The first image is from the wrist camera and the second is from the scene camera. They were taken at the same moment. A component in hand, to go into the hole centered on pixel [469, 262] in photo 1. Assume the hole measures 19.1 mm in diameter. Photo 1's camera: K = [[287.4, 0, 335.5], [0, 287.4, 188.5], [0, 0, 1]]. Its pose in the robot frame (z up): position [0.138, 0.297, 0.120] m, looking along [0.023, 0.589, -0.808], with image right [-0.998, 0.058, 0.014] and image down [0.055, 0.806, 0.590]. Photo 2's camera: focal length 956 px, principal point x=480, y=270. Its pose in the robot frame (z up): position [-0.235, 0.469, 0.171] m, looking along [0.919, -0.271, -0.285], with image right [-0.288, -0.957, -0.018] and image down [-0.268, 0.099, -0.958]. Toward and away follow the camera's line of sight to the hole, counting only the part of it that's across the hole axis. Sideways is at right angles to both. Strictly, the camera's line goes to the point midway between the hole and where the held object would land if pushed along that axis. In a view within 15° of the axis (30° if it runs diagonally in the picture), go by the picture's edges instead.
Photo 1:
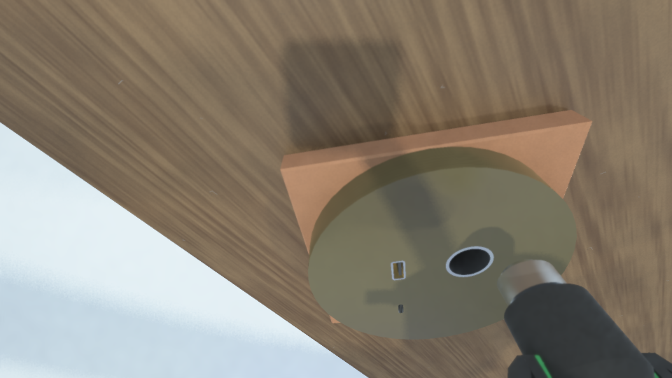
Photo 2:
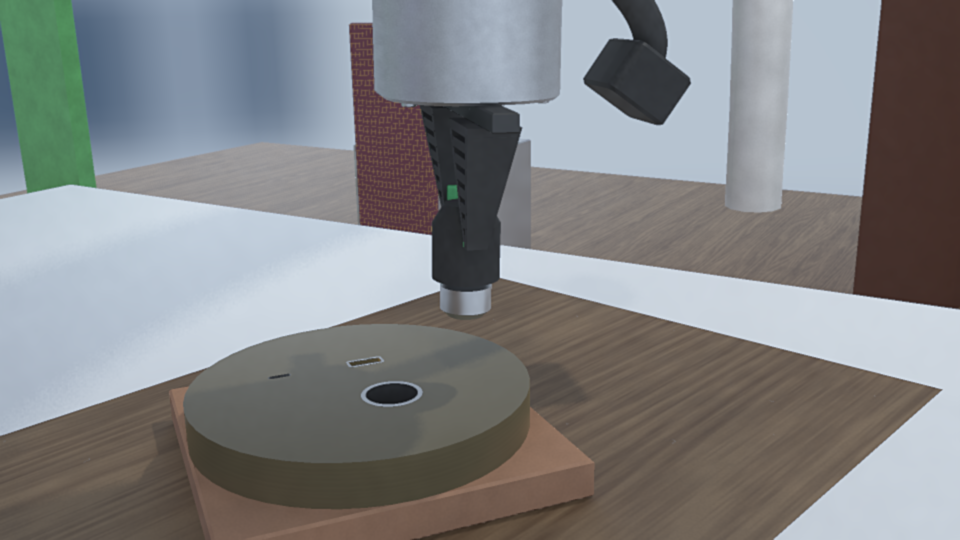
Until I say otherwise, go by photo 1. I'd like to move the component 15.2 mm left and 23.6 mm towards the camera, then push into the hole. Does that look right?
No. That move goes the wrong way. Shift the component 15.2 mm left and 23.6 mm away from the camera. Then slide it straight in.
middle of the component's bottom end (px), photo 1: x=520, y=272
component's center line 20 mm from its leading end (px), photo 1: x=558, y=328
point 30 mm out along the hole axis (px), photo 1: x=499, y=323
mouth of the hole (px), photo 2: x=391, y=393
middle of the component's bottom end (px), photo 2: x=465, y=314
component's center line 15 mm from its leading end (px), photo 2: x=465, y=274
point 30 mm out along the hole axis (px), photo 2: x=388, y=315
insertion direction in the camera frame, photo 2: [0.02, 0.96, 0.29]
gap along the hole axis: 27.4 mm
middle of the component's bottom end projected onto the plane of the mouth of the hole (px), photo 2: x=467, y=384
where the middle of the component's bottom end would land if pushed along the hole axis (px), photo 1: x=486, y=218
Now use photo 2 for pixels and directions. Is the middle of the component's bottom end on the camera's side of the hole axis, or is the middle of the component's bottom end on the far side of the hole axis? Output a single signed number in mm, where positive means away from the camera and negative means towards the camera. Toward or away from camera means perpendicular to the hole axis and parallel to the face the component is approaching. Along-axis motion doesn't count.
+5.4
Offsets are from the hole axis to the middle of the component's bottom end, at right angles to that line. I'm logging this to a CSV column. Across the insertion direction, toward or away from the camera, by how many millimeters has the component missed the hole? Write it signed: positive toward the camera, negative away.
-5.4
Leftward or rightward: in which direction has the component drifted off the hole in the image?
Rightward
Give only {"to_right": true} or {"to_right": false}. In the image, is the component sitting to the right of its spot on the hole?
{"to_right": true}
